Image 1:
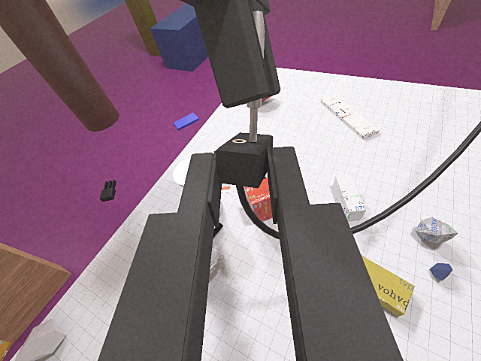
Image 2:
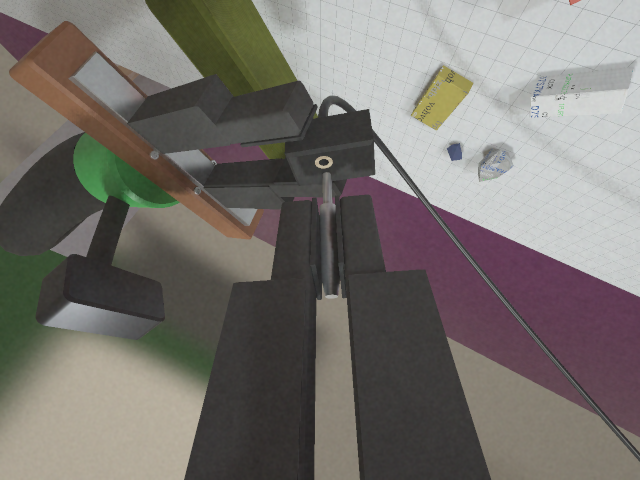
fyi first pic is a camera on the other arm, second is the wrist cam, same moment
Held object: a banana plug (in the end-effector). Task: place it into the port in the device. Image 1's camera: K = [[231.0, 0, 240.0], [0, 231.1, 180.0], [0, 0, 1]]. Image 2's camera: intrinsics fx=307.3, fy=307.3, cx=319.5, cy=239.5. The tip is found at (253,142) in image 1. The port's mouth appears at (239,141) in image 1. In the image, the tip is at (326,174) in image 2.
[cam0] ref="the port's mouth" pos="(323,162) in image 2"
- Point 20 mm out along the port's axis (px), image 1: (239,102)
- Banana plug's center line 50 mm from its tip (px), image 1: (256,31)
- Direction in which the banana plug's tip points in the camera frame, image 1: [-0.01, 0.91, 0.42]
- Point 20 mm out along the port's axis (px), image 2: (325,201)
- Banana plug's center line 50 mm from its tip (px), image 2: (330,278)
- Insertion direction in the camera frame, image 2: [-0.03, -0.89, 0.46]
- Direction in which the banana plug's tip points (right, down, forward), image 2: [-0.02, -0.89, 0.46]
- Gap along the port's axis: 0.2 mm
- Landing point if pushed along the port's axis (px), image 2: (326,173)
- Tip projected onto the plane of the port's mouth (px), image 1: (253,142)
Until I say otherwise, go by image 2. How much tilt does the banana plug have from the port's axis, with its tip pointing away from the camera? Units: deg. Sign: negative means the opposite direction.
0
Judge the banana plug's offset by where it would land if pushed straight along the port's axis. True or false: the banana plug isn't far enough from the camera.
False
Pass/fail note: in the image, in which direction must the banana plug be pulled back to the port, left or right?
Left
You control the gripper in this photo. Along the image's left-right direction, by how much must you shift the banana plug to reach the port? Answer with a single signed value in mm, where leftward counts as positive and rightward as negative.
+1.0 mm
